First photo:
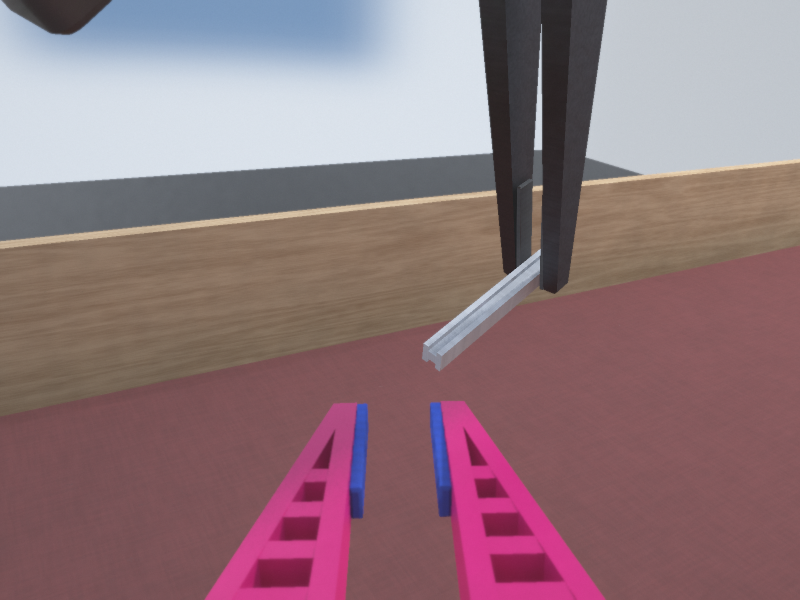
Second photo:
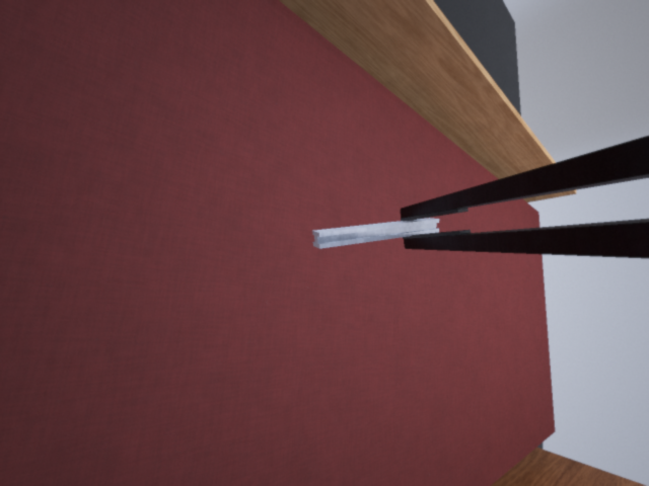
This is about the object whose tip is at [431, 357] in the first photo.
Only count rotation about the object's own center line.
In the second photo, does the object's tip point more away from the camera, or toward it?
Toward
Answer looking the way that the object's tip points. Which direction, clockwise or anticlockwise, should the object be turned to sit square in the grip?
Clockwise
